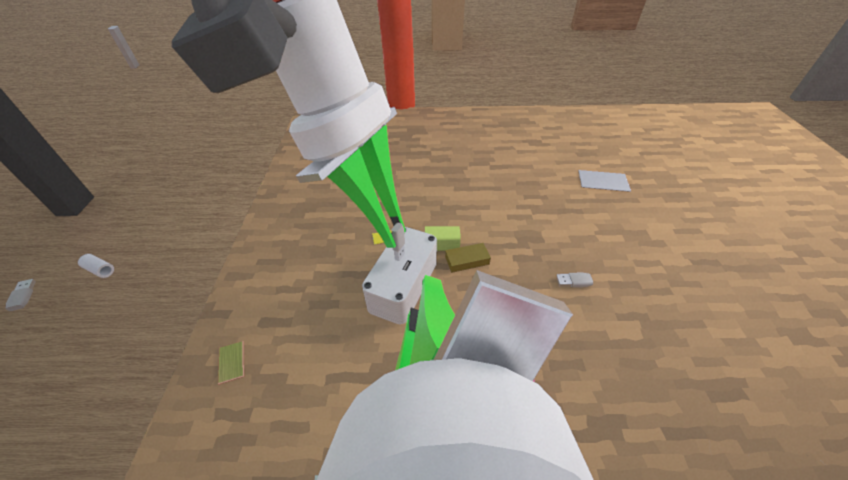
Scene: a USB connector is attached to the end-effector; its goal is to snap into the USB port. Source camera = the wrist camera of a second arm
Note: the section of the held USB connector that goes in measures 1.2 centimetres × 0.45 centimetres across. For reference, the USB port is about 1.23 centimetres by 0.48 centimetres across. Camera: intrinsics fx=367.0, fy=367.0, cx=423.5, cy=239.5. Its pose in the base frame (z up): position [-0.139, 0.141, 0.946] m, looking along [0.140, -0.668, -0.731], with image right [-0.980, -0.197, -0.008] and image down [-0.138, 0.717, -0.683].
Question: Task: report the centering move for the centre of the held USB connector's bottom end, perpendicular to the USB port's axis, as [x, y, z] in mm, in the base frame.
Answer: [-6.5, 1.5, 0.0]
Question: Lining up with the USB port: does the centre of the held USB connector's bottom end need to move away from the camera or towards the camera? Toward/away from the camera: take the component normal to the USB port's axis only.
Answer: towards
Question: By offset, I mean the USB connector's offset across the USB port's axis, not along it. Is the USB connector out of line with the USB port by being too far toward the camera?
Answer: No
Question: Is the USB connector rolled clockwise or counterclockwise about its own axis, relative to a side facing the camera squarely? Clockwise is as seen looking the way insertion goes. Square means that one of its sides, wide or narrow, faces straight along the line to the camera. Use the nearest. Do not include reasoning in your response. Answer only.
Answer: clockwise
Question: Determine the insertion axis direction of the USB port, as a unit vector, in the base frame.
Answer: [0.00, 0.00, -1.00]
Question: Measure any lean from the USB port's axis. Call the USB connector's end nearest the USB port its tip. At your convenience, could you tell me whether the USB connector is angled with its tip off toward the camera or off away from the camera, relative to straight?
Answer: Toward
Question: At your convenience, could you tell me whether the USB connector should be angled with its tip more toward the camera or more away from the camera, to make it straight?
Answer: Away
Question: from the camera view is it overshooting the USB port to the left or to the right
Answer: to the left
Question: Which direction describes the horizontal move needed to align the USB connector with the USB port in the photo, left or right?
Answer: Right
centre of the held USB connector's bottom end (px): (399, 256)
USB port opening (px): (407, 265)
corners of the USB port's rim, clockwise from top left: (407, 259), (412, 261), (406, 271), (401, 269)
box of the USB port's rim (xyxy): [401, 259, 412, 271]
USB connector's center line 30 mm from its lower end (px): (397, 229)
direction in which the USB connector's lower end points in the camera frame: [0.04, 0.80, 0.60]
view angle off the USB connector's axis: 51°
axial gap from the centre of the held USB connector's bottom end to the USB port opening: 8.7 mm
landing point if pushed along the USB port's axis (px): (400, 263)
